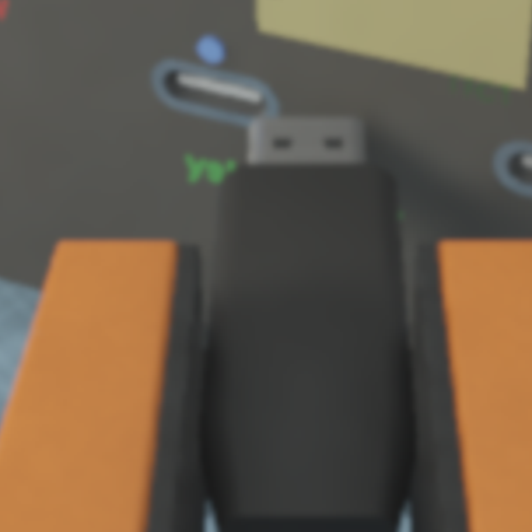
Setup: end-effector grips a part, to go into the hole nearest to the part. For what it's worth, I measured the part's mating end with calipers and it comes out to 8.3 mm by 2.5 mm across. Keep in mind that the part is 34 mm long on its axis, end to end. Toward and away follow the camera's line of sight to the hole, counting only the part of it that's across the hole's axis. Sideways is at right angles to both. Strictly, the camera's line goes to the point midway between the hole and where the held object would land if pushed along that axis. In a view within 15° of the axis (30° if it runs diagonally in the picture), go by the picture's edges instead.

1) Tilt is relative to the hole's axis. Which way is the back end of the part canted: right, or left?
It's canted right.
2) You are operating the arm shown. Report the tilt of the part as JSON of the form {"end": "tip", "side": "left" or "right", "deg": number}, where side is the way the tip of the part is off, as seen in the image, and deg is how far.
{"end": "tip", "side": "left", "deg": 19}
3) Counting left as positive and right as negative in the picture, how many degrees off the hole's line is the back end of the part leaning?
-19°
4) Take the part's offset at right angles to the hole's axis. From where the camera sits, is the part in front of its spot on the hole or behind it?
in front
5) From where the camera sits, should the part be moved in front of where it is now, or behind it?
behind
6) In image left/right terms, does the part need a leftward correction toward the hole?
Yes
